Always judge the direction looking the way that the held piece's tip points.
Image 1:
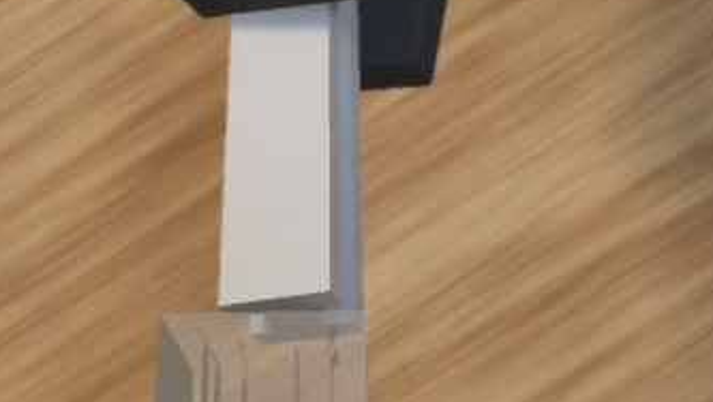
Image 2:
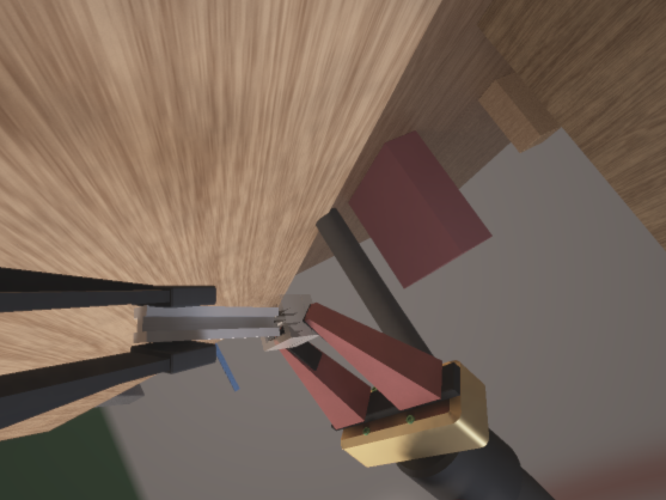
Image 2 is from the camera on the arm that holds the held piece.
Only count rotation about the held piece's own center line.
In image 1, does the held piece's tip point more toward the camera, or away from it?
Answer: Toward

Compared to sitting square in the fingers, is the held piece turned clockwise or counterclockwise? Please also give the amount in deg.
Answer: Counterclockwise, 8.7°
